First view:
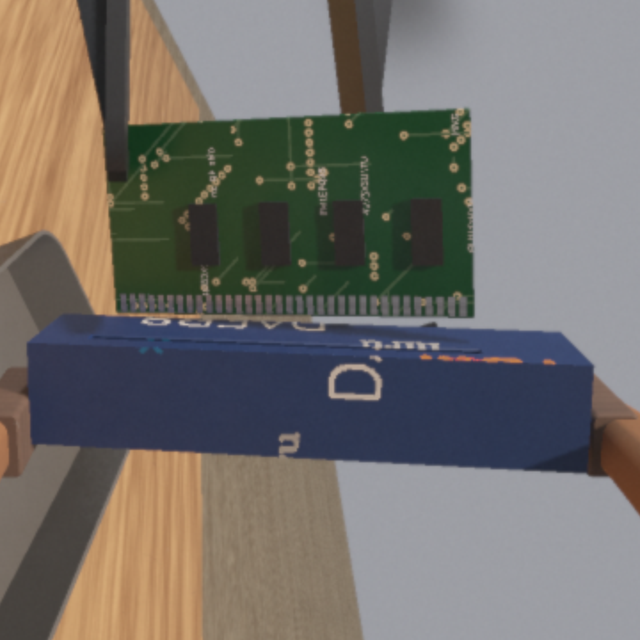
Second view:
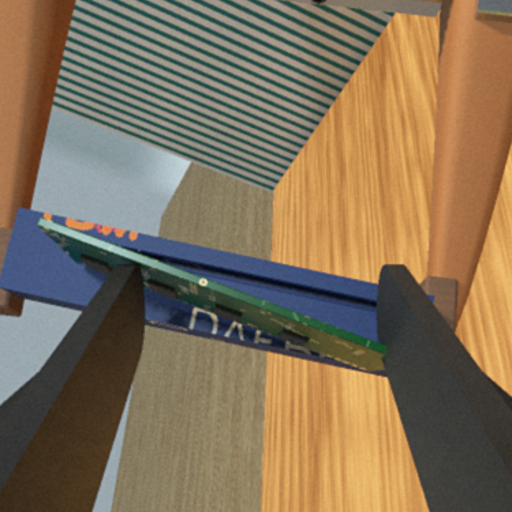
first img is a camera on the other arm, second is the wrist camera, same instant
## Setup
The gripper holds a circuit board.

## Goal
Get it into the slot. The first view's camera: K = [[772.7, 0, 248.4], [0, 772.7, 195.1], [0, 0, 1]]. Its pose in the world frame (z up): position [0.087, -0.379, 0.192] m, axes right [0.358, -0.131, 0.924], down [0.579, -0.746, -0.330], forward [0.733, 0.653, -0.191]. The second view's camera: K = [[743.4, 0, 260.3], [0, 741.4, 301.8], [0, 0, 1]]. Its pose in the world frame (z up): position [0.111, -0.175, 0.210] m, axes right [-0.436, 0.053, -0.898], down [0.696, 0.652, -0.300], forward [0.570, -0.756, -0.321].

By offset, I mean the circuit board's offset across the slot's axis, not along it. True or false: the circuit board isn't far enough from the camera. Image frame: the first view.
False

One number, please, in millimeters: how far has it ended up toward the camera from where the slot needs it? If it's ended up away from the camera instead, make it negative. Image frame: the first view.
-9 mm

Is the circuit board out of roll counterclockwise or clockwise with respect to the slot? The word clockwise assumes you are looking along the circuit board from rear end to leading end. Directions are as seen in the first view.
clockwise

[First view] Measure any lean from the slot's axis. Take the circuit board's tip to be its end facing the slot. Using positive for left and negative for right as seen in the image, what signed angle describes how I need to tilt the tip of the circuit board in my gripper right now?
4°

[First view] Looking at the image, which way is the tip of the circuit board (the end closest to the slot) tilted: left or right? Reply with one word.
right

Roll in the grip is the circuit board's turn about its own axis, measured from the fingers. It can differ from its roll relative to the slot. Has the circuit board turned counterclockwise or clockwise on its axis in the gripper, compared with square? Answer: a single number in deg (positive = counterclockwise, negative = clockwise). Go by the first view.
-20

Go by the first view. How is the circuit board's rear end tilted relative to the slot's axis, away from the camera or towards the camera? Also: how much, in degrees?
0 deg
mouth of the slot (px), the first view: (280, 343)
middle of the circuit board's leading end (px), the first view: (286, 314)
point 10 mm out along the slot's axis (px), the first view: (281, 289)
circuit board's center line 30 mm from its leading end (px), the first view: (278, 159)
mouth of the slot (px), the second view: (235, 276)
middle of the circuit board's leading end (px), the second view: (224, 314)
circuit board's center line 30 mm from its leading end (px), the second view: (226, 296)
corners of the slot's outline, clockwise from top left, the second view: (91, 240), (383, 303), (381, 312), (89, 249)
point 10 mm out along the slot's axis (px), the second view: (234, 268)
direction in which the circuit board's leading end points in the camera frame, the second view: [-0.06, 0.12, 0.99]
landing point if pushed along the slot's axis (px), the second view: (224, 315)
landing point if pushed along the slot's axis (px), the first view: (285, 328)

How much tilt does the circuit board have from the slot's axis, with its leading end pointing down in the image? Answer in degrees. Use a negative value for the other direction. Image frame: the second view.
-1

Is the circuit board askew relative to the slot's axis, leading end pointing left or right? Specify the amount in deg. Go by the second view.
left, 3 deg

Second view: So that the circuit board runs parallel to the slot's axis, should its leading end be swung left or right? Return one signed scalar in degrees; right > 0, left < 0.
3
